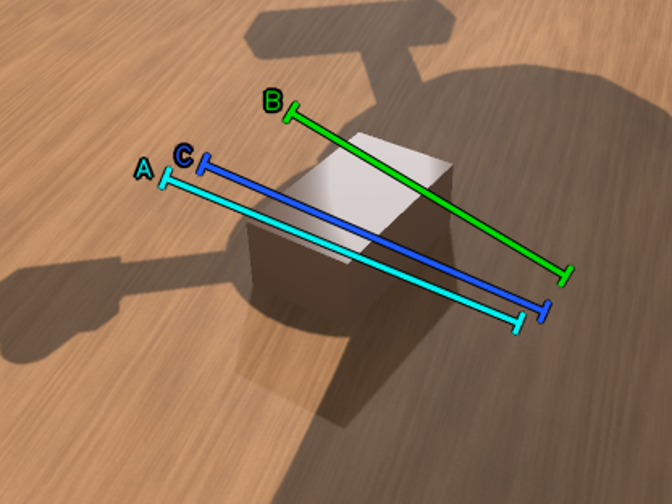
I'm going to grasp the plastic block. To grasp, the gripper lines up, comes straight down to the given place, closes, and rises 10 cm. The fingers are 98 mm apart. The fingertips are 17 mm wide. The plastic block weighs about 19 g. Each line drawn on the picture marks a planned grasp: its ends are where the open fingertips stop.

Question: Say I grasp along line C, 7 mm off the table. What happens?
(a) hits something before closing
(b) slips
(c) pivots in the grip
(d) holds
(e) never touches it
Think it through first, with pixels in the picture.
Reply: Open fingertips: [203, 164] and [544, 311]
Way in: clear.
The fingers overlap it by 11 mm from their tips.
Width at the pads: 26 mm
Once gripped, the pads press on it head-on.
Weight: about 19 g
Center of mass: [354, 223], 0 mm horizontally from the middle of where it's gripped
The pads can hold that.
Answer: d
